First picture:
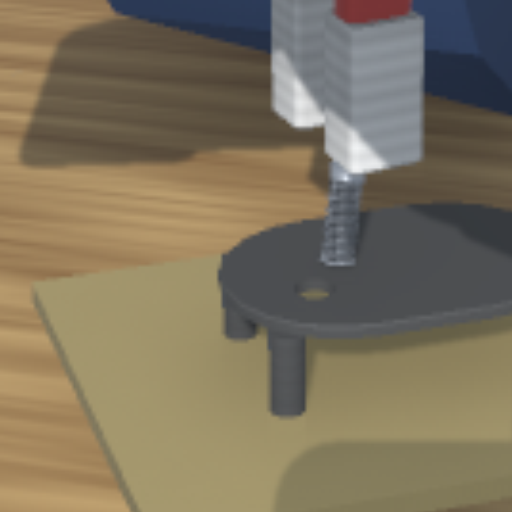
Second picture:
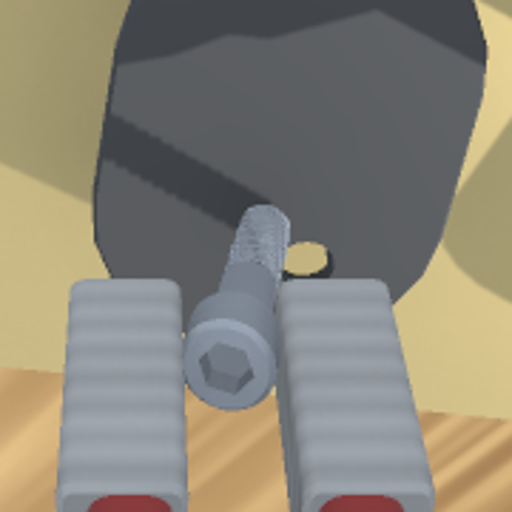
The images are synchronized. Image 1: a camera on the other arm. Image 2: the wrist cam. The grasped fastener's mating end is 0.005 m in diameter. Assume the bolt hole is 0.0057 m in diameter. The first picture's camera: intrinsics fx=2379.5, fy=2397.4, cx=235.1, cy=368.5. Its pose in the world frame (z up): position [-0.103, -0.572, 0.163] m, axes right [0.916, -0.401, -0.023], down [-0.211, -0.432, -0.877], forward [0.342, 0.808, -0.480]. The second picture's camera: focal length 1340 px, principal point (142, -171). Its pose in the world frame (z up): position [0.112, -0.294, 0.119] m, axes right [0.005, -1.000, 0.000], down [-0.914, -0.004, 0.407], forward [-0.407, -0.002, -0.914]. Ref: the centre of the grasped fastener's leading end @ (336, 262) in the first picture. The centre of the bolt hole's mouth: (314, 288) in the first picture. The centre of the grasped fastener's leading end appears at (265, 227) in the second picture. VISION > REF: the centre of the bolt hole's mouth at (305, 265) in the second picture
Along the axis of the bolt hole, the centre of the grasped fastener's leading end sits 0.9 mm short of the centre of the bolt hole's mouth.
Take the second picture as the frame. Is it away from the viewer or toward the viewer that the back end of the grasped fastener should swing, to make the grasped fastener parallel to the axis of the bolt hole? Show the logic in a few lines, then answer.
Leading end at (265, 227)
20 mm back along its center line: (234, 338)
If it were straight, that would be at (286, 393)
The difference has a component of 50.7 px toward the viewer
At about 9.25 px/mm, that's 50.7 / 9.25 = 5.5 mm
Its back end leans asin(5.5 / 20) = 16° that way, so its leading end points away from the viewer
So: away
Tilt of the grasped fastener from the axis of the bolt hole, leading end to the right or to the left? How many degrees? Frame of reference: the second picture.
right, 10°
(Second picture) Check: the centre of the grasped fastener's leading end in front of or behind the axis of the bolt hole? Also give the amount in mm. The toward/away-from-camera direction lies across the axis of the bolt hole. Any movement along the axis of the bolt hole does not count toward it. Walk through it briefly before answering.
The second picture: leading end at (265, 227), bolt hole at (305, 265)
The first picture: leading end at (336, 262), bolt hole at (314, 288)
Let g be the gap along the axis, d the offset away from the second picture's camera, and s the offset to the right in the second picture
s ≈ -3.3 mm
In the second picture it looks -3.8 mm out along the axis: 0.67 g + 0.74 d + 0.01 s = -3.8
In the first picture it looks 3.5 mm out along the axis: 0.89 g - 0.25 d - 0.37 s = 3.5
Solving: g = 0.9 mm, d = -5.9 mm
So: in front, 5.9 mm
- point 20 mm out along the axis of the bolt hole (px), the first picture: (313, 152)
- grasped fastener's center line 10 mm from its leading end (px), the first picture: (345, 190)
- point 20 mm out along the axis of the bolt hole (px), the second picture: (331, 433)
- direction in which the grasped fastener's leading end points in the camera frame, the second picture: [0.21, -0.16, 0.96]
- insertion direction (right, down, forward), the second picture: [0.00, -0.41, 0.91]
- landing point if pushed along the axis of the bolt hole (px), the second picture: (264, 221)
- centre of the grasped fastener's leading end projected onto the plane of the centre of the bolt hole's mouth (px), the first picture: (336, 268)
